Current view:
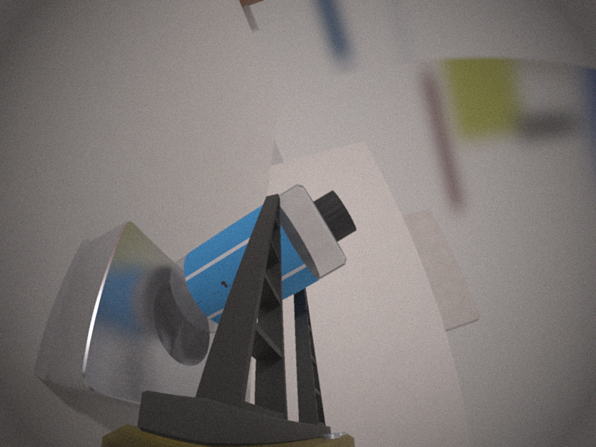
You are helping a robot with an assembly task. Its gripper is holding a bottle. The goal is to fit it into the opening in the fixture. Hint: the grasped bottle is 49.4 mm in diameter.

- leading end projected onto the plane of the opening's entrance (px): (184, 300)
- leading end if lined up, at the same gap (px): (199, 319)
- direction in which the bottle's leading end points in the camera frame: [-0.85, 0.51, 0.08]
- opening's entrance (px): (184, 322)
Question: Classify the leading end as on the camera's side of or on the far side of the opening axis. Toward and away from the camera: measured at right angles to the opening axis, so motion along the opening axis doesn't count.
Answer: far side
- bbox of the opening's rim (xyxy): [153, 279, 209, 365]
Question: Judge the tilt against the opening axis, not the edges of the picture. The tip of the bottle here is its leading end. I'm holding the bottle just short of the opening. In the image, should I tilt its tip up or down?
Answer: Up
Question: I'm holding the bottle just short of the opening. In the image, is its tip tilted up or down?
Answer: Down
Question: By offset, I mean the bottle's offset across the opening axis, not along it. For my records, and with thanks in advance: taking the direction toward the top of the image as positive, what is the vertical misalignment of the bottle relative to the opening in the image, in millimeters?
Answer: +13.3 mm
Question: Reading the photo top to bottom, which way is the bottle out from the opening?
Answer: Toward the top
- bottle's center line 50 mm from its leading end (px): (265, 257)
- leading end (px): (197, 296)
